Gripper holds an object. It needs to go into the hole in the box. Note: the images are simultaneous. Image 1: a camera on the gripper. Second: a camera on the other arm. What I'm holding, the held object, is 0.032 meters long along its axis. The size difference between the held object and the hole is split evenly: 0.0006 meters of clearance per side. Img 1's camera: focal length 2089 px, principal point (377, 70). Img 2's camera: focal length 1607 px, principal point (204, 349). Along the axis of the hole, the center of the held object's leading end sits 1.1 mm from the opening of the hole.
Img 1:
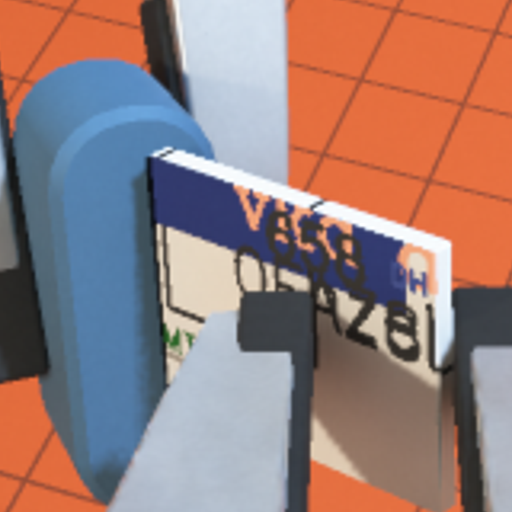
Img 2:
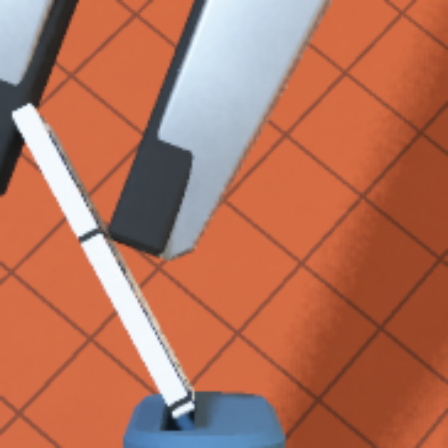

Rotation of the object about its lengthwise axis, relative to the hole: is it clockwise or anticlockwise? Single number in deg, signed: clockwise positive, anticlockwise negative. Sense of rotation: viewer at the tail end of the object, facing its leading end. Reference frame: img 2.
-1
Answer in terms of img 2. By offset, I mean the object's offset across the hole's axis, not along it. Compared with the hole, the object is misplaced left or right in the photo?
Right
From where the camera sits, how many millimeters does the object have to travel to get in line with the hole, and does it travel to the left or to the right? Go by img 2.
0.8 mm, to the left
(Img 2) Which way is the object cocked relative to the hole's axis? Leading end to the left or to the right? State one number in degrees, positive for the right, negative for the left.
+28
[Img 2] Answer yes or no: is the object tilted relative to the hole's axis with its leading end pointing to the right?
yes
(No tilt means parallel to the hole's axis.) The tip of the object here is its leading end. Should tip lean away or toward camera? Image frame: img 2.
away
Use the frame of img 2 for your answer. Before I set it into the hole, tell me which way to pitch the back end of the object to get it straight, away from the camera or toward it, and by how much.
Toward the camera by 3°
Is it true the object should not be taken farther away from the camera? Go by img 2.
No
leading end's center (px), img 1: (167, 273)
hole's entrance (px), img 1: (174, 285)
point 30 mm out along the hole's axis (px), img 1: (280, 427)
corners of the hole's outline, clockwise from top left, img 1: (144, 157), (180, 151), (201, 406), (167, 413)
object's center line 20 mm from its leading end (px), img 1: (334, 338)
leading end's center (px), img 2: (186, 405)
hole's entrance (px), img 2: (178, 414)
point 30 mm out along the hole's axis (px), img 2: (178, 115)
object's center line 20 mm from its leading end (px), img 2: (91, 229)
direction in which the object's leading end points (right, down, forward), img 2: [0.47, 0.88, 0.03]
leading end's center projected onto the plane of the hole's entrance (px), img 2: (186, 416)
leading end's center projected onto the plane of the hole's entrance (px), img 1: (164, 269)
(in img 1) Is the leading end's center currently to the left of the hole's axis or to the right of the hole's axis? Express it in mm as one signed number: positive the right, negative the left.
-0.9
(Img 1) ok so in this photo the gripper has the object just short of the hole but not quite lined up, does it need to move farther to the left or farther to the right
farther to the right
